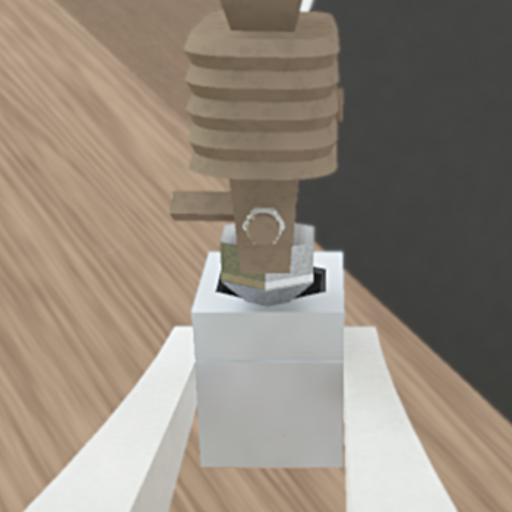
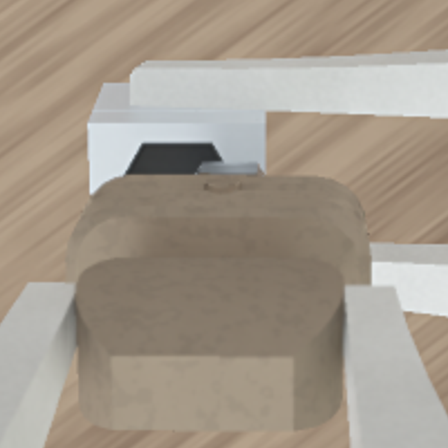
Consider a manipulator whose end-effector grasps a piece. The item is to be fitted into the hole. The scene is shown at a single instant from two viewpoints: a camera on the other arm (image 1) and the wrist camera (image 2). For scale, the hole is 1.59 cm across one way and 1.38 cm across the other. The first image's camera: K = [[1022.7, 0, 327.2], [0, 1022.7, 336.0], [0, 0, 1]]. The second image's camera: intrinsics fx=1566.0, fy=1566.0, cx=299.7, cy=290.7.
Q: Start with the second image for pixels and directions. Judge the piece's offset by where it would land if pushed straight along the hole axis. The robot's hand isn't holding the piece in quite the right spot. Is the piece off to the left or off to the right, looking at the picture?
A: It's off to the right.
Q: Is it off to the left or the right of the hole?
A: right
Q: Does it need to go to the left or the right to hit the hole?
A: left
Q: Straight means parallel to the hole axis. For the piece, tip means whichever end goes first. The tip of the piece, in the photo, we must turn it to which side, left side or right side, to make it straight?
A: left
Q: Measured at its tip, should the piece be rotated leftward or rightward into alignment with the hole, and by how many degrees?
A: Leftward, 2°
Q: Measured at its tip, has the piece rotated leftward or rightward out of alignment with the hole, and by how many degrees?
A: Rightward, 2°
